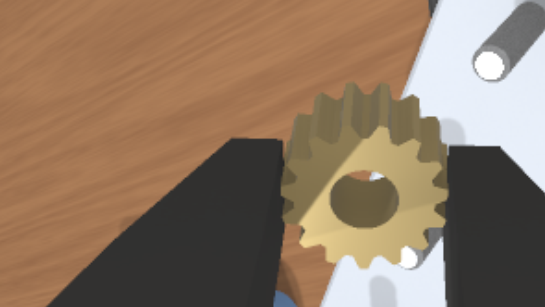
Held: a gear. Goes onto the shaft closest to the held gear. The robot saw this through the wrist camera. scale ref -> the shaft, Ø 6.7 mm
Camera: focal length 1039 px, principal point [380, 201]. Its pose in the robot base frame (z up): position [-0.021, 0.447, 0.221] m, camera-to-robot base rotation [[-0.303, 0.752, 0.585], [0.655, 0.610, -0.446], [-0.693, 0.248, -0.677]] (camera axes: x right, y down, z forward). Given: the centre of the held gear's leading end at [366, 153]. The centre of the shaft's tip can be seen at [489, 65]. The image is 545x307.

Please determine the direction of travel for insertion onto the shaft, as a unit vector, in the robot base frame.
[0.00, -0.37, -0.93]

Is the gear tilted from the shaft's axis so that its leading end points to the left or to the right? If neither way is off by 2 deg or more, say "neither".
left

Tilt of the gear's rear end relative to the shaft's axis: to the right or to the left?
right

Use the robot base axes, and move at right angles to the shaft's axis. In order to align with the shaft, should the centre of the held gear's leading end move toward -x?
yes

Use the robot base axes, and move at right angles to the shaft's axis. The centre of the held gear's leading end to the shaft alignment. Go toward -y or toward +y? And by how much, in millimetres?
+y, 5 mm

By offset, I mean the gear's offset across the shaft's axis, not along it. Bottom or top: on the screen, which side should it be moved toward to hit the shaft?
bottom

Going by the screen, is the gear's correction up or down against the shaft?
The correction is down on the screen.

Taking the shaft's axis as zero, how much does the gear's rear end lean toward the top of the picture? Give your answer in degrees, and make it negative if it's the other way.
-3.6

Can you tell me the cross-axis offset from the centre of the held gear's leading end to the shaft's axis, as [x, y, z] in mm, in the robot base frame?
[-1.0, 4.9, -2.0]

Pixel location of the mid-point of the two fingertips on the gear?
[364, 183]

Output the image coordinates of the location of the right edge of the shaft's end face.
[503, 68]

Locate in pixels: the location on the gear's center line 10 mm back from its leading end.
[364, 192]

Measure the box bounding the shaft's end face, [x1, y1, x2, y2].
[475, 52, 503, 79]

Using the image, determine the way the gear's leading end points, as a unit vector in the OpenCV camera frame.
[0.02, -0.55, 0.83]

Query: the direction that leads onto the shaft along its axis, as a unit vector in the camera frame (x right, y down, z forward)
[0.40, -0.46, 0.79]

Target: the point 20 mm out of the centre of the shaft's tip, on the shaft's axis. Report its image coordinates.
[448, 112]

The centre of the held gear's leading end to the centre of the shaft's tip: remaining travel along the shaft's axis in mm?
38 mm

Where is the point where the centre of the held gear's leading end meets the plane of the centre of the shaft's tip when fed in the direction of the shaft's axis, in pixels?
[459, 56]

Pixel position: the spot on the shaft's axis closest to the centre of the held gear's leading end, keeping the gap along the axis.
[401, 165]

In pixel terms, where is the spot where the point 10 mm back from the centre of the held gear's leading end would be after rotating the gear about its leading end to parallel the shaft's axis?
[335, 185]
